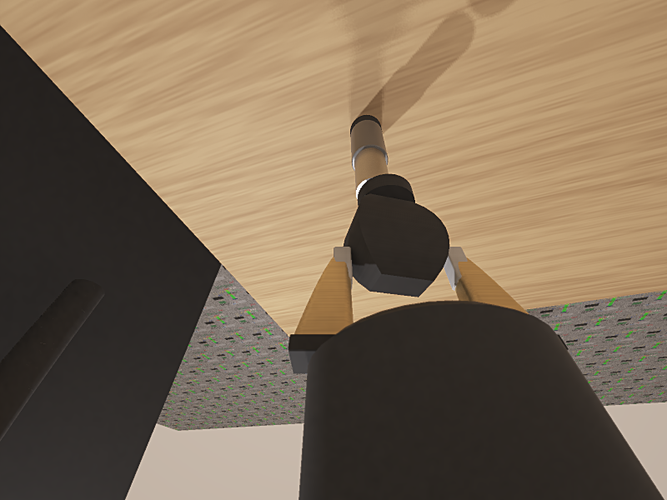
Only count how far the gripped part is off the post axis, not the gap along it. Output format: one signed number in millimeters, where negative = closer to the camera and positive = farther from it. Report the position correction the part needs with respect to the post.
10.3
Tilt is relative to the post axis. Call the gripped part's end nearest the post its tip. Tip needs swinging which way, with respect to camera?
Away from the camera.
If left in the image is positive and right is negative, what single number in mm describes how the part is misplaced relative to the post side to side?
-5.9 mm
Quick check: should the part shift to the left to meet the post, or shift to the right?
It should shift to the left.
